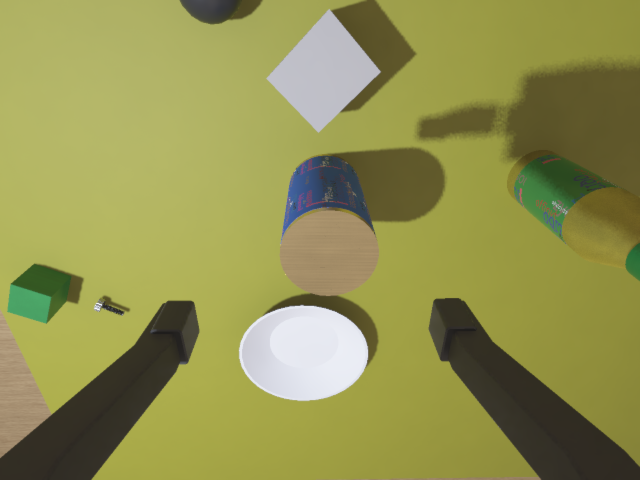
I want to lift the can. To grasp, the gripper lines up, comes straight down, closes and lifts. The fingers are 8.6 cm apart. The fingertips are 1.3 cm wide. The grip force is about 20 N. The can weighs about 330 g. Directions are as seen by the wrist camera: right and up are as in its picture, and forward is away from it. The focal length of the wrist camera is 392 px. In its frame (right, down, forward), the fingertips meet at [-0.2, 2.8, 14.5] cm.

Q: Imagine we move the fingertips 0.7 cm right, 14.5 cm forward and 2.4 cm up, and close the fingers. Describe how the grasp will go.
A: It's held firmly, and lifts cleanly.

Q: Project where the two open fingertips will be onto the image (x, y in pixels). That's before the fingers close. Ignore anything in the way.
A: [268, 245] and [385, 245]

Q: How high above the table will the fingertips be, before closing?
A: 9.3 cm

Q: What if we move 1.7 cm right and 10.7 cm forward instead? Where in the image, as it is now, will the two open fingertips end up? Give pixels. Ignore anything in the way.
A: [275, 284] and [409, 283]

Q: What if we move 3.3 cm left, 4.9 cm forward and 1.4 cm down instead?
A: [162, 325] and [337, 324]

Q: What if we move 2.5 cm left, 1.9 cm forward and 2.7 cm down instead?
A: [151, 372] and [357, 369]

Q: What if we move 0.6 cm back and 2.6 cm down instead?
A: [192, 393] and [435, 390]
